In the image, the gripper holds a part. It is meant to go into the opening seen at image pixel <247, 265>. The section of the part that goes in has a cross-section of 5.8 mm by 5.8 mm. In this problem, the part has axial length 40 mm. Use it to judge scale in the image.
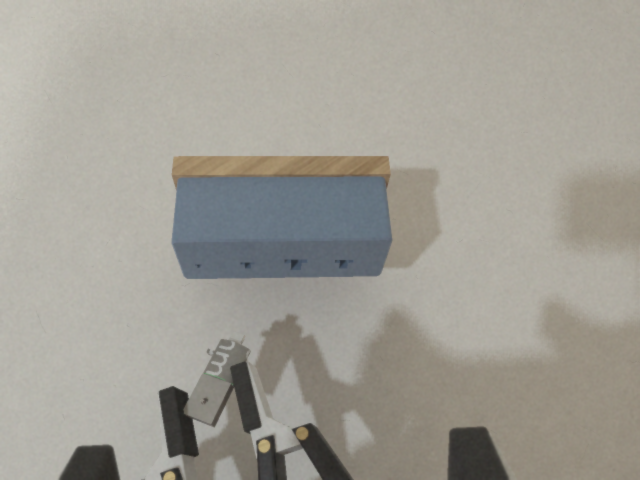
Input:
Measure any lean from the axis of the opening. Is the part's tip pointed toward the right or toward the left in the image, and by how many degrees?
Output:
Toward the right, 24.2°
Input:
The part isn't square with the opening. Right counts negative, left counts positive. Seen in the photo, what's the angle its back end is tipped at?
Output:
24.2°
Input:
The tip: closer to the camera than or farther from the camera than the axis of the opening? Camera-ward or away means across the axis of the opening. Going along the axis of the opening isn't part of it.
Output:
farther
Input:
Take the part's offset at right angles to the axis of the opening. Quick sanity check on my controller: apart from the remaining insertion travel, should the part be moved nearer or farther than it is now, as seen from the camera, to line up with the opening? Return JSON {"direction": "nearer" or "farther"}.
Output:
{"direction": "nearer"}
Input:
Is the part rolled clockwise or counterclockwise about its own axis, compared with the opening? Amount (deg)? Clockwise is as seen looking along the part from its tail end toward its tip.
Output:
Unclear from this view: probably between 7.0° counterclockwise and 43.0° counterclockwise. A closer look or another angle would help.
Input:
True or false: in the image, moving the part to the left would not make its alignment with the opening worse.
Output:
False
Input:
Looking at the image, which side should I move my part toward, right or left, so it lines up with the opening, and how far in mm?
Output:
Right, 2 mm
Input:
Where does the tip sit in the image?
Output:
(240, 335)
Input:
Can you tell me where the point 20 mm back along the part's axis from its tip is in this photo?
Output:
(220, 376)
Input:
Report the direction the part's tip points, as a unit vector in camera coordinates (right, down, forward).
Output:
[0.37, -0.79, 0.48]
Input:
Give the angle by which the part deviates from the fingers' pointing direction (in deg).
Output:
38.3
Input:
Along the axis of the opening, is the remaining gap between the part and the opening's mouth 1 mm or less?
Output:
no
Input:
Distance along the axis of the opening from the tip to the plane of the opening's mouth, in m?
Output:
0.028 m
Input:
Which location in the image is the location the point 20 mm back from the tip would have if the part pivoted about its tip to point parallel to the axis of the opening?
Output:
(239, 380)
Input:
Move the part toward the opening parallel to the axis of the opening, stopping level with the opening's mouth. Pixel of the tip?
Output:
(242, 278)
